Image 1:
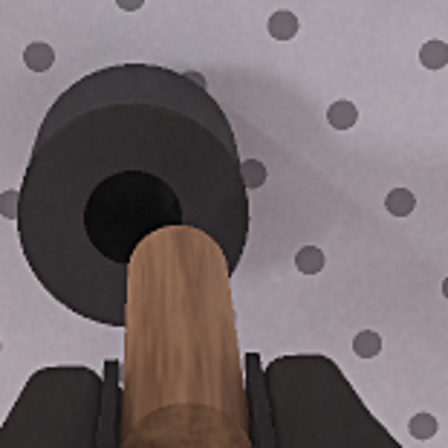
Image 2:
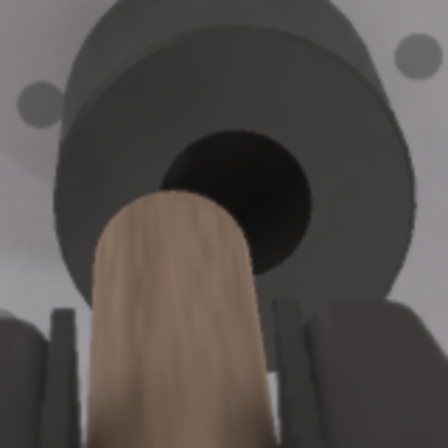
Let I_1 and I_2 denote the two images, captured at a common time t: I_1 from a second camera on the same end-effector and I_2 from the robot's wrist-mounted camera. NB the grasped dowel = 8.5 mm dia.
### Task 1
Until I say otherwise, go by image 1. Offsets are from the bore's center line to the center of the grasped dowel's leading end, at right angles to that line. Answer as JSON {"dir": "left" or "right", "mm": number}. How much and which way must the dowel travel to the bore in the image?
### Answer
{"dir": "left", "mm": 4}
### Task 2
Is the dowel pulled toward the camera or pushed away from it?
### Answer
pushed
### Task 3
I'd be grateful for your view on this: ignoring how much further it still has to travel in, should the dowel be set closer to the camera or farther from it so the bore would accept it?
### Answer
closer
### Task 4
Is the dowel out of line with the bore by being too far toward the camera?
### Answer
No
